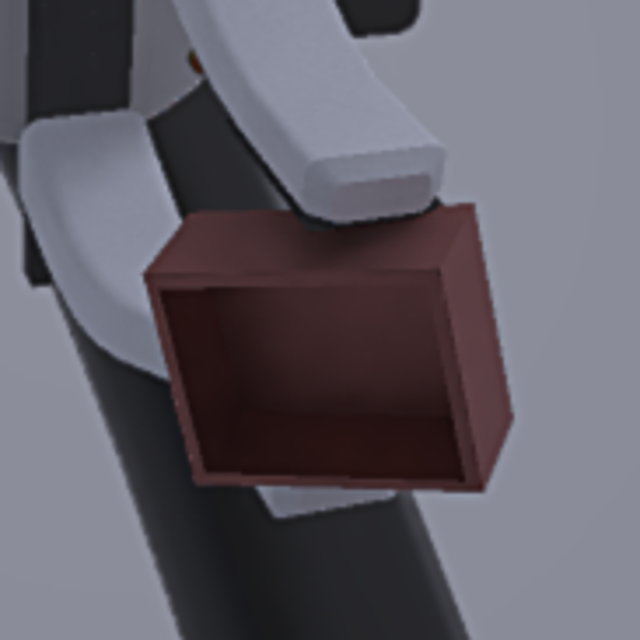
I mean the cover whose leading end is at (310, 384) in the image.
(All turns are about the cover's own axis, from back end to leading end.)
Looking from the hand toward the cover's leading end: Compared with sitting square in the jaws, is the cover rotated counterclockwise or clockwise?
clockwise
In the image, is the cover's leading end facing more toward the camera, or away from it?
toward
